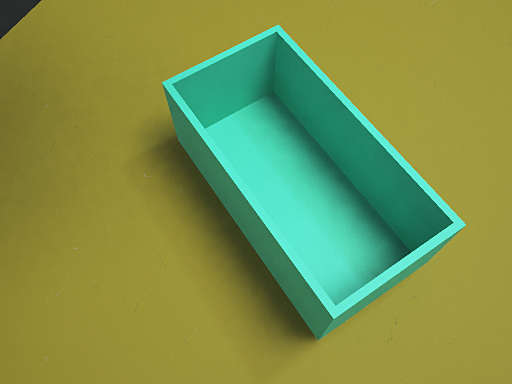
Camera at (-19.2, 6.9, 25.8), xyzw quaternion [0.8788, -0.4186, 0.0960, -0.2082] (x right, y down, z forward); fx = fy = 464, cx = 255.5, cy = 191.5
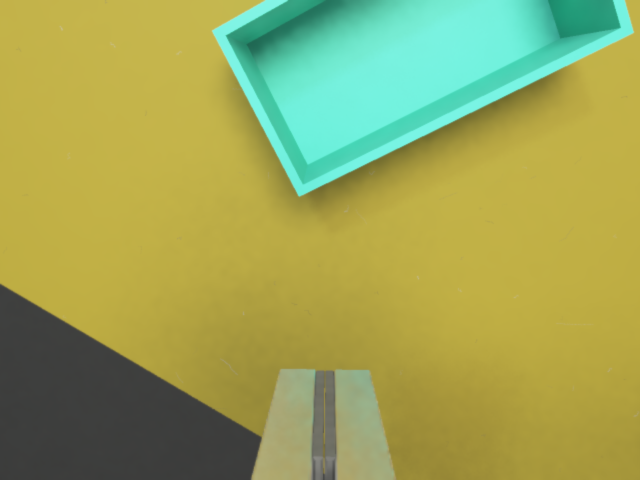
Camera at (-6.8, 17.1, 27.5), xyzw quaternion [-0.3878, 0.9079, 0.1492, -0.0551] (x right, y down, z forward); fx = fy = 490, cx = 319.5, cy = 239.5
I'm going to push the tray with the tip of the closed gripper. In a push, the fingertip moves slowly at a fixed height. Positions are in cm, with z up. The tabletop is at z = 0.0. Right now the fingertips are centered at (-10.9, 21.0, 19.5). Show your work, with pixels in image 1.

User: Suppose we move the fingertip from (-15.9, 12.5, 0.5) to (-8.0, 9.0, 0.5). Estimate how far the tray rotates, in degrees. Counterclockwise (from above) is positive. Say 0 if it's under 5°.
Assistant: Center of mass: (296, 180)
Path: (216, 299) to (350, 232)
Looking along the push, its line passes 3.7 cm right of the center of mass.
Pushing on the right turns it counterclockwise.
Answer: 38
